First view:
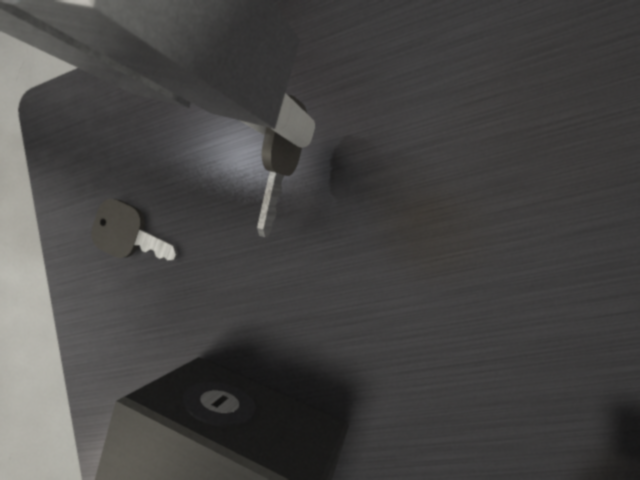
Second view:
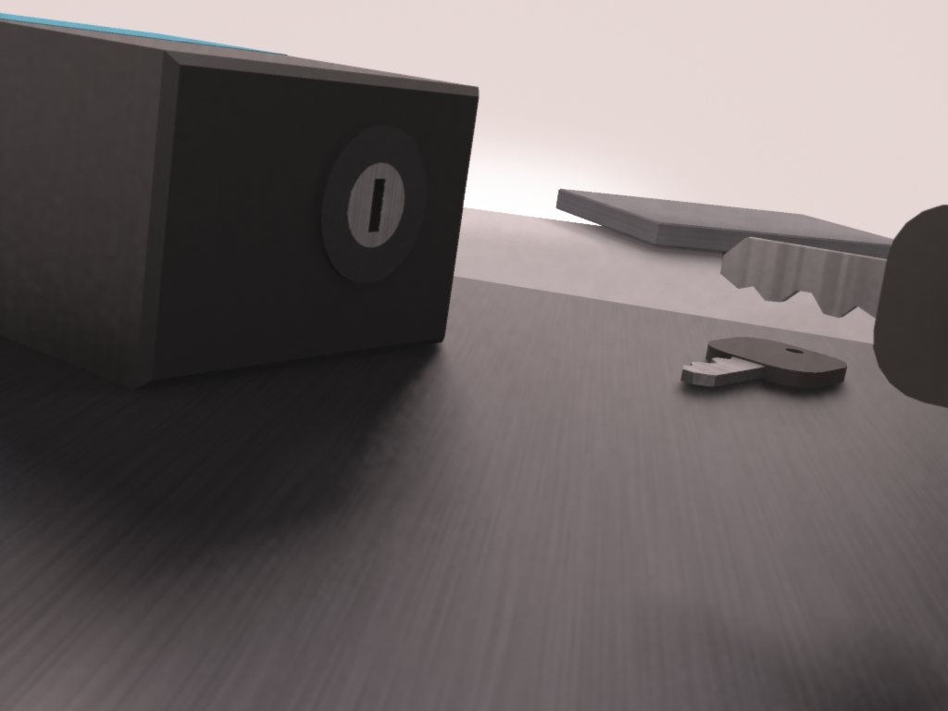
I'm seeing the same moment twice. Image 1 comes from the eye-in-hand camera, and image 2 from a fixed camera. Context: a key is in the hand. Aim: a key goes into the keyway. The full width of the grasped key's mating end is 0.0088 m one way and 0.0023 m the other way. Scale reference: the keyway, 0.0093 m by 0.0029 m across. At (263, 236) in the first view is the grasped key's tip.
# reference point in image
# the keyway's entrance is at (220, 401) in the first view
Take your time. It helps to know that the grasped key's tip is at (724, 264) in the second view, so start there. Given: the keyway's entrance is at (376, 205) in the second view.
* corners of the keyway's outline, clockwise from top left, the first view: (210, 404), (223, 395), (229, 398), (217, 408)
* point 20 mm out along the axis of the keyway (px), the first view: (234, 352)
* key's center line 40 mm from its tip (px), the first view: (288, 125)
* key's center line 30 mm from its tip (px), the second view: (937, 302)
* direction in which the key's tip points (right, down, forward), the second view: [-0.83, -0.21, 0.53]
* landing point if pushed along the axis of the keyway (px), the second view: (379, 184)
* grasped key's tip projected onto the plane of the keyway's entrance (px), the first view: (215, 405)

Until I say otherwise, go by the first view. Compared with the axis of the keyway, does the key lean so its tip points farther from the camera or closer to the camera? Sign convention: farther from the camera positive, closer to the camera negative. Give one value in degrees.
1

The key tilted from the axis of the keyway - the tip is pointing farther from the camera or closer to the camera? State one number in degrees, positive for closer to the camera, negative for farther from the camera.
-1

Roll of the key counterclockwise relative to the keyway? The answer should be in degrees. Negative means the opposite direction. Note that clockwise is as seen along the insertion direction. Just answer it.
-1

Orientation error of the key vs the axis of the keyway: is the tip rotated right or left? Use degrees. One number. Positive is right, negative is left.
3

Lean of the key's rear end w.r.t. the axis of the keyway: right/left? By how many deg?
left, 3 deg

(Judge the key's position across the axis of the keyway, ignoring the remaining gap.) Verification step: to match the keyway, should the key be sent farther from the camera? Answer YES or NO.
YES

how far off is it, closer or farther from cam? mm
closer, 3.3 mm
